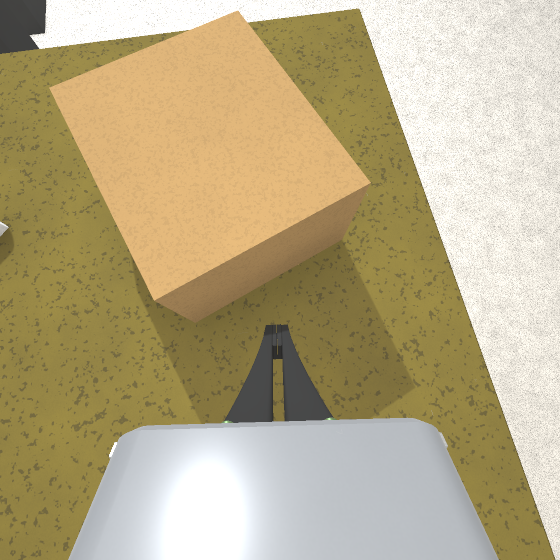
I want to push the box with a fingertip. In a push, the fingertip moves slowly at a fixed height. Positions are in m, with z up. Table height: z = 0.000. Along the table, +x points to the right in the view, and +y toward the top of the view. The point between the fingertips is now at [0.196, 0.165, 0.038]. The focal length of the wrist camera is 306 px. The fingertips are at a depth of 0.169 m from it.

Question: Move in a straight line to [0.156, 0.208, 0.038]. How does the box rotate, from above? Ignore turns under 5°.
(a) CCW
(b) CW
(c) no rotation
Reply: b
